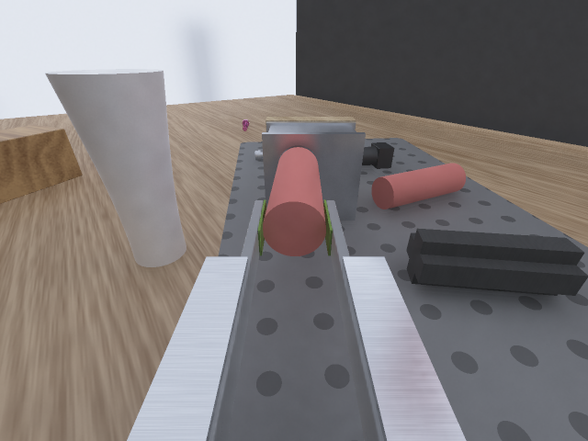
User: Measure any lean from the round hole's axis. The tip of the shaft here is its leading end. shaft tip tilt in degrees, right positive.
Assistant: 2

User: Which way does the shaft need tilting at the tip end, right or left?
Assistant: Left
